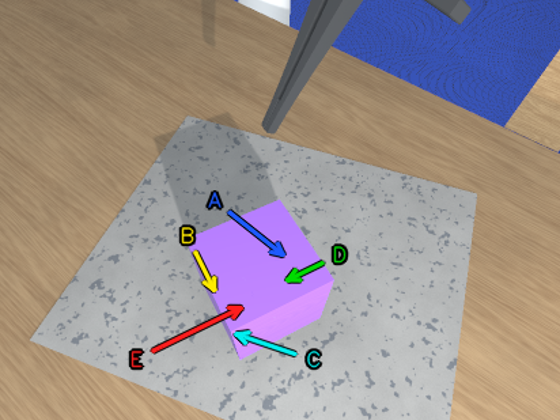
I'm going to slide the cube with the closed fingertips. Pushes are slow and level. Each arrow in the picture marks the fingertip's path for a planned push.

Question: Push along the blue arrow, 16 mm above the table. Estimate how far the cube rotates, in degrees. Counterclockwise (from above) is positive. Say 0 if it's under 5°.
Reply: -19
